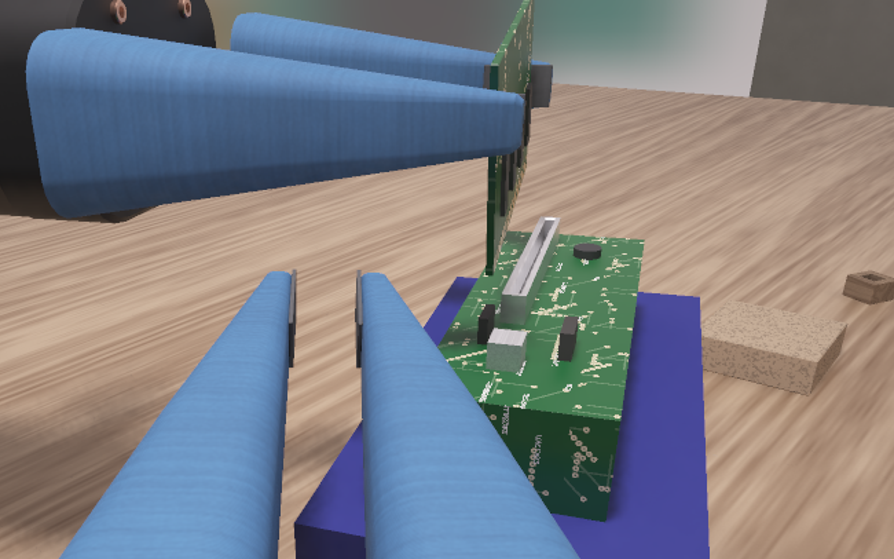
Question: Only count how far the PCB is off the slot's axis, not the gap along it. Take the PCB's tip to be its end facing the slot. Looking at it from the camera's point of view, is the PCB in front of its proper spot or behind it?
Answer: front
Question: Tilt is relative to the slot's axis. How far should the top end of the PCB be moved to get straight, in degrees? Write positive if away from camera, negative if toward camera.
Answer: +9°
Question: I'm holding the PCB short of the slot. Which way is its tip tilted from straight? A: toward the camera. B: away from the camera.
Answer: B
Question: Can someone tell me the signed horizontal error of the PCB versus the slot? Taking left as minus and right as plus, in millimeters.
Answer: -7.0 mm
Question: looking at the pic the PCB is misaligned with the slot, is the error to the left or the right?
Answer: to the left
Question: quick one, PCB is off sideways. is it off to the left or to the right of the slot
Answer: to the left
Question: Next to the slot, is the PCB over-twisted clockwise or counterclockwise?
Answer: counterclockwise
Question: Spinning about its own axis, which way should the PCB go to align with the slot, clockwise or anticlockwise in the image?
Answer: It should go clockwise.
